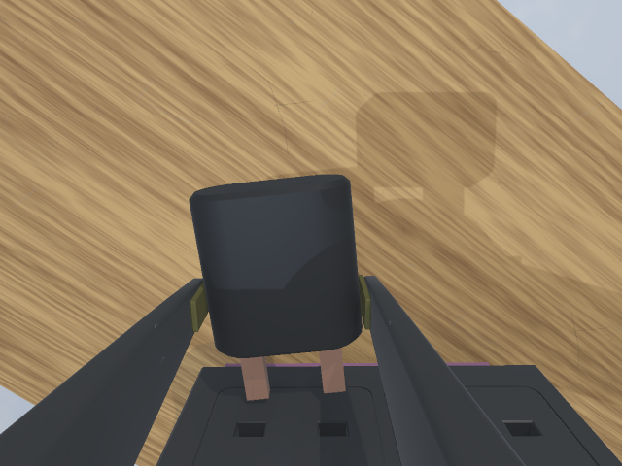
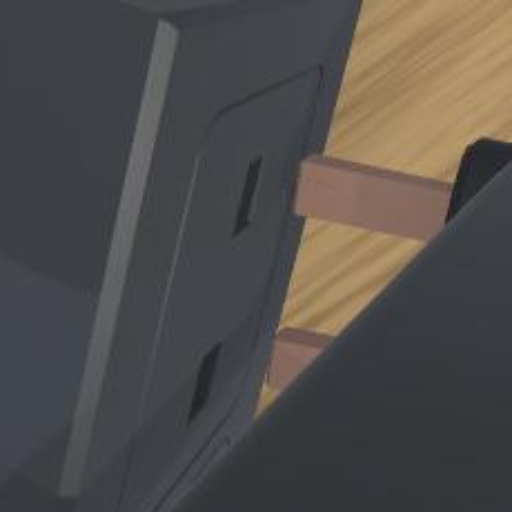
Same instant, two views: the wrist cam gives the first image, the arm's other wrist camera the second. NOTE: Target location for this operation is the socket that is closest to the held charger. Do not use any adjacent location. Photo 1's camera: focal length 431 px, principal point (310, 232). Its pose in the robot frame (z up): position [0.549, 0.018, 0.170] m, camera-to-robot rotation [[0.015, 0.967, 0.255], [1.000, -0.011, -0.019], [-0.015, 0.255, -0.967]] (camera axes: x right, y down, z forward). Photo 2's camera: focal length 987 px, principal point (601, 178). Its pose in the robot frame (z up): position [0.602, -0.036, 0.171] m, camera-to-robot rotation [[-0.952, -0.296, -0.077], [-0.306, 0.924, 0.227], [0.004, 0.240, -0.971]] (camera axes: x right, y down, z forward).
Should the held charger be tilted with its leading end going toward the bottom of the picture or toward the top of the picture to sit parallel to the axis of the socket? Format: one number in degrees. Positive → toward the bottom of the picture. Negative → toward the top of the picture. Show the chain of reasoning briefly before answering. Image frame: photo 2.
Leading end at (285, 271)
10 mm back along its center line: (370, 288)
If it were straight, that would be at (368, 295)
The difference has a component of 7.2 px toward the top of the picture
At about 8.65 px/mm, that's 7.2 / 8.65 = 0.8 mm
Its back end leans asin(0.8 / 10) = 5° that way, so its leading end points toward the bottom of the picture
Answer: -5

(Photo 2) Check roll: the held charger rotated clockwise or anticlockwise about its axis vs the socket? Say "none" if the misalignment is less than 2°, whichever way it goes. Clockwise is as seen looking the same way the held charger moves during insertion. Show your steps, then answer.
Across its leading end, its midline runs from (269, 379) to (303, 156)
Matched to the socket, that would run from (268, 380) to (303, 155)
So it's rolled about 1° anticlockwise
Answer: none

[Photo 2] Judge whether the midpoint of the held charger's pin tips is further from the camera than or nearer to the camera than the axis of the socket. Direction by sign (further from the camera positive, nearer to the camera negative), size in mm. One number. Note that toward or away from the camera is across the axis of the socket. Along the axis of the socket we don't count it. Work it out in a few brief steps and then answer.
Photo 2: leading end at (285, 271), socket at (227, 290)
Photo 1: leading end at (296, 393), socket at (291, 428)
Let g be the gap along the axis, d the offset away from photo 2's camera, and s the offset downward in photo 2
s ≈ -3.8 mm
In photo 2 it looks 5.4 mm out along the axis: 0.97 g + 0.23 d = 5.4
In photo 1 it looks 1.8 mm across the axis (right is positive): 0.48 d + 0.87 s = 1.8
Solving: g = 3.0 mm, d = 10.6 mm
Answer: 10.6

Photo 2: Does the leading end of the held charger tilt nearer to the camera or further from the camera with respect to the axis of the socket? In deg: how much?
2° further

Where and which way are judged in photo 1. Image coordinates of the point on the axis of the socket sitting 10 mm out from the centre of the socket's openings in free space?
(290, 396)

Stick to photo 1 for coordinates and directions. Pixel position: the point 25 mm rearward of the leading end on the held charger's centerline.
(286, 314)

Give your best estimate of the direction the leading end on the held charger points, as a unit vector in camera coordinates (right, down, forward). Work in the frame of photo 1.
[0.11, 0.96, 0.25]

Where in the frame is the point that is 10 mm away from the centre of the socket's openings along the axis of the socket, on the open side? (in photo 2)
(319, 317)

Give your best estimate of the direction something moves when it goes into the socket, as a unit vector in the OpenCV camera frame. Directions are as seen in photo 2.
[-0.95, -0.30, -0.08]

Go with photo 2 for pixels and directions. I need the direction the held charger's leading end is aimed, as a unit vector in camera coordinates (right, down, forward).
[-0.98, -0.21, -0.06]

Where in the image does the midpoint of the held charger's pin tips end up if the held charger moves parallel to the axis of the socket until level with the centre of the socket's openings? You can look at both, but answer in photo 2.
(260, 263)

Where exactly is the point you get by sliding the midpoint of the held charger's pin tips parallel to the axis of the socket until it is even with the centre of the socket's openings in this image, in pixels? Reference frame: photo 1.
(296, 402)
